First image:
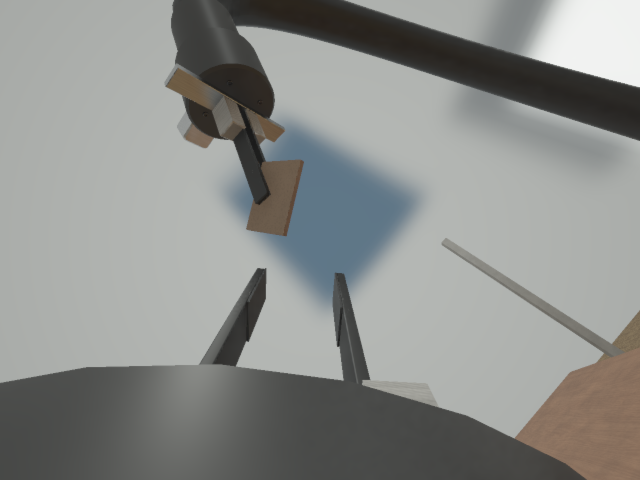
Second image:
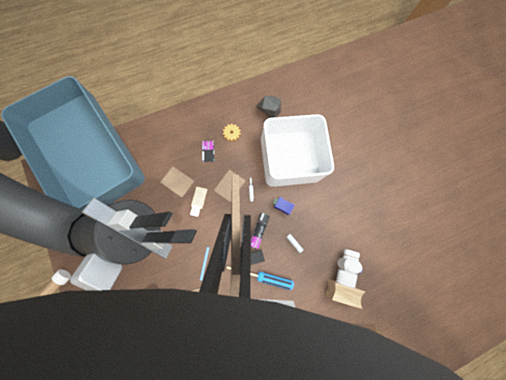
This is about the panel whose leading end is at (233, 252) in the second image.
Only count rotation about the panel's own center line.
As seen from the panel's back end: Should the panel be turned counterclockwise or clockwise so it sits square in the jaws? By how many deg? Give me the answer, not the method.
clockwise, 5°
